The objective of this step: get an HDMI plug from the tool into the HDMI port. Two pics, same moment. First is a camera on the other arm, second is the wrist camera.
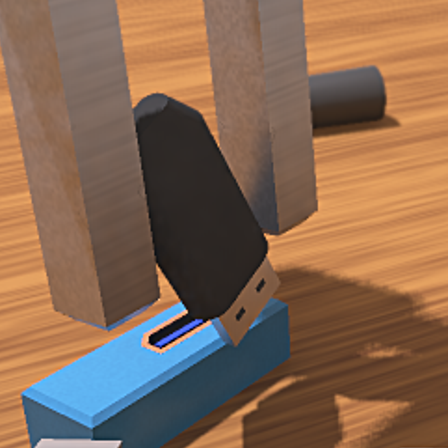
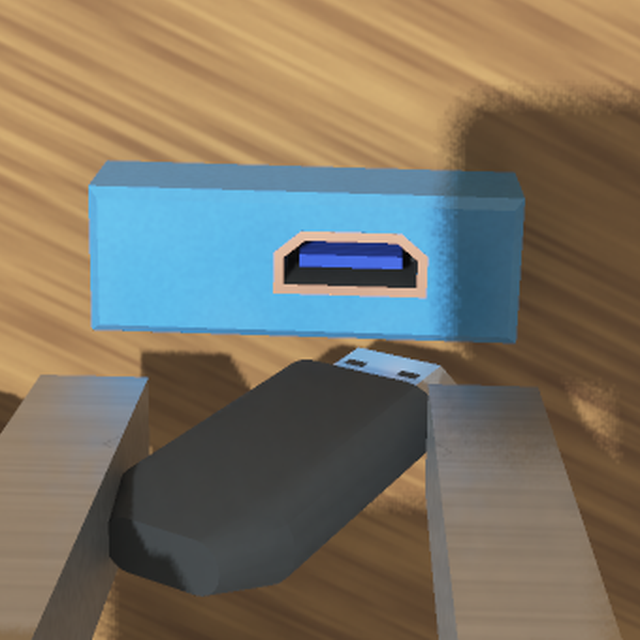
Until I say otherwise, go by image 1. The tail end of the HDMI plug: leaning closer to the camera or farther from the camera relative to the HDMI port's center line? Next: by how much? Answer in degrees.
closer, 20°
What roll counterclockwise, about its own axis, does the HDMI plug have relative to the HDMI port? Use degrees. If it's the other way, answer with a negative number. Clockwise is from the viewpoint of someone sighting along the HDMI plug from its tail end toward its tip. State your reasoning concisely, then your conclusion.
Across its tip, its midline runs from (226, 344) to (271, 280)
Matched to the HDMI port, that would run from (226, 343) to (271, 280)
So it's rolled about 1° counterclockwise
Answer: +1
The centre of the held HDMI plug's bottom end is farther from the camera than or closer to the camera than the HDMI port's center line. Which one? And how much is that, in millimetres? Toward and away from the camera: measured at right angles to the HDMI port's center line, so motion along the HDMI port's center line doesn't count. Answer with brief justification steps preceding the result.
Image 1: tip at (249, 311), HDMI port at (180, 327)
Image 2: tip at (399, 375), HDMI port at (350, 264)
Let g be the gap along the axis, d the offset away from image 1's camera, and s the offset to the right in image 1
s ≈ 11.9 mm
In image 1 it looks 1.4 mm out along the axis: 0.88 g + 0.48 d - 0.02 s = 1.4
In image 2 it looks 11.7 mm out along the axis: 0.32 g - 0.67 d + 0.67 s = 11.7
Solving: g = 3.9 mm, d = -3.7 mm
Answer: closer, 3.7 mm
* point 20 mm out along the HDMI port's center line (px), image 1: (169, 220)
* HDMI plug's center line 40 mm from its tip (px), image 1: (148, 140)
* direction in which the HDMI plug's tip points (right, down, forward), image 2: [0.49, -0.22, 0.84]
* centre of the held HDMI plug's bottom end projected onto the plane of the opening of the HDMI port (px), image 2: (398, 361)
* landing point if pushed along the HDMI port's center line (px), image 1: (250, 332)
